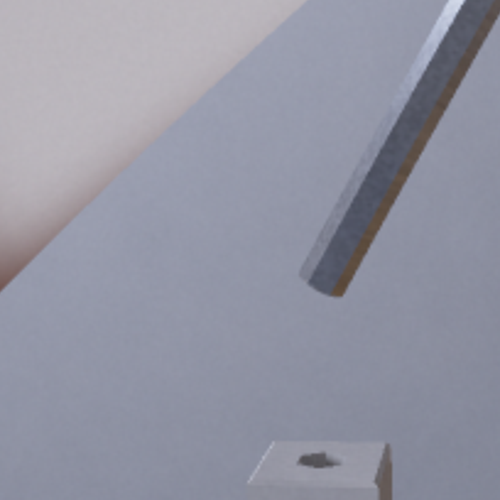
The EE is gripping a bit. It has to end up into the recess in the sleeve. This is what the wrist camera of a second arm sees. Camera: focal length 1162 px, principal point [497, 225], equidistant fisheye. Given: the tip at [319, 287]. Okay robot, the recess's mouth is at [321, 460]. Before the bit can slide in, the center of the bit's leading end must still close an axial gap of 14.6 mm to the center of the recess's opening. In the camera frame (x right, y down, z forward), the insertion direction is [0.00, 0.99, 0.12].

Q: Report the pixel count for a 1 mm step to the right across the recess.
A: 11.7
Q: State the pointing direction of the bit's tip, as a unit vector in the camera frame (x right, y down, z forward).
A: [-0.49, 0.87, 0.07]
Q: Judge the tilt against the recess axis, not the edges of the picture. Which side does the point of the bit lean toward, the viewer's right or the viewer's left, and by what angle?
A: The viewer's left, 29°
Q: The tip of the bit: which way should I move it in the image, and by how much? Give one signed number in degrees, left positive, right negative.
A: -29°
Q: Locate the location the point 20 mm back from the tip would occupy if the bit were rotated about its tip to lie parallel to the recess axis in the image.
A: [315, 49]
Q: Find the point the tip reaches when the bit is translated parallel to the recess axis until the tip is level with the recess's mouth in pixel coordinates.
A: [324, 452]
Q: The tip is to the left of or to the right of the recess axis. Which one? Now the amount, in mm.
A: 0 mm
